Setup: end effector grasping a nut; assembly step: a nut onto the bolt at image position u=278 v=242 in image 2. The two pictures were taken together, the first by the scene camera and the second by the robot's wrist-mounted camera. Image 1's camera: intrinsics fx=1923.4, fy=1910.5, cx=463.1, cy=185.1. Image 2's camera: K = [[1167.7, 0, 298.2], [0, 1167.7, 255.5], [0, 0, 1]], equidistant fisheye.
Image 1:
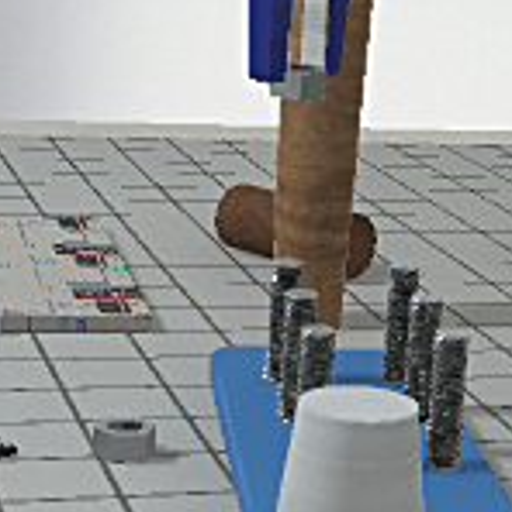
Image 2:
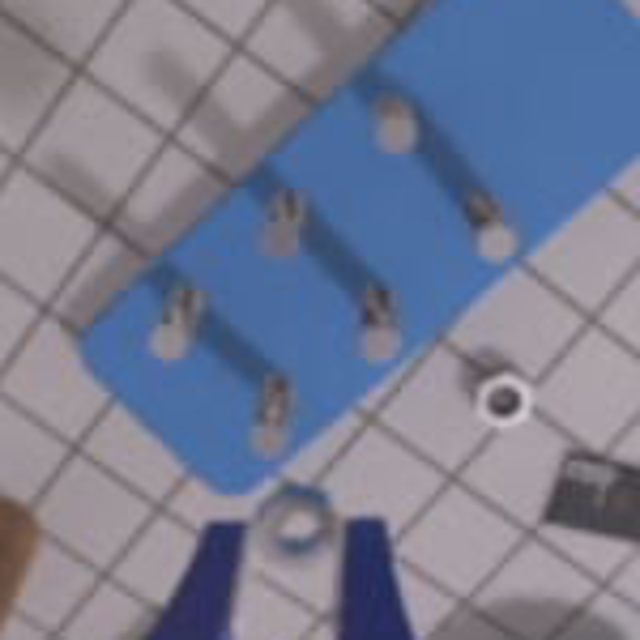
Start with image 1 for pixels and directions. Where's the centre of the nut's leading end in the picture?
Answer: [296, 95]
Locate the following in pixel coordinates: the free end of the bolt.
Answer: [427, 296]
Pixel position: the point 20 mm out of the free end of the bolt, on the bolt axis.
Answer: [434, 214]
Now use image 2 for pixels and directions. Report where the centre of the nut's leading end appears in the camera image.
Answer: [296, 516]
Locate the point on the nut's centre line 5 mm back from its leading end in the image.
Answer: [296, 529]
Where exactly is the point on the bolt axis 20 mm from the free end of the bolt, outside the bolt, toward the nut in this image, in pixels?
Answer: [271, 269]
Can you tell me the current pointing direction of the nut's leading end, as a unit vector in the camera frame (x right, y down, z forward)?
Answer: [0.00, -0.23, 0.97]
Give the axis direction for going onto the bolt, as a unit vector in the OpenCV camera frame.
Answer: [0.05, -0.26, 0.96]
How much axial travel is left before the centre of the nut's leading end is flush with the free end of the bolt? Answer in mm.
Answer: 43.4 mm
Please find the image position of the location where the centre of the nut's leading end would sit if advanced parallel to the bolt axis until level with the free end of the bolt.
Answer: [306, 419]
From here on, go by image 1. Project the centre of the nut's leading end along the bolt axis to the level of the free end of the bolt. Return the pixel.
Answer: [284, 270]
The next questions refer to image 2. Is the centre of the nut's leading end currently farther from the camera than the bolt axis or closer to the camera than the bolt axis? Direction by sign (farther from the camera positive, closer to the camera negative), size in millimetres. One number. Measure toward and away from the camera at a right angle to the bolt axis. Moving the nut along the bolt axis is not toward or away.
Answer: 36.7
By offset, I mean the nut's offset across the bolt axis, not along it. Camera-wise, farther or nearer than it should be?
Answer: Farther
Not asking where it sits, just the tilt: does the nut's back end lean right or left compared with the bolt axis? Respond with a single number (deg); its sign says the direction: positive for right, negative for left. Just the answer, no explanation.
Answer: 3
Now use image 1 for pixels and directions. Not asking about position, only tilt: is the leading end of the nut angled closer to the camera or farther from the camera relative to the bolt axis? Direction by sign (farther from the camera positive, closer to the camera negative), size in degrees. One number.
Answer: 3
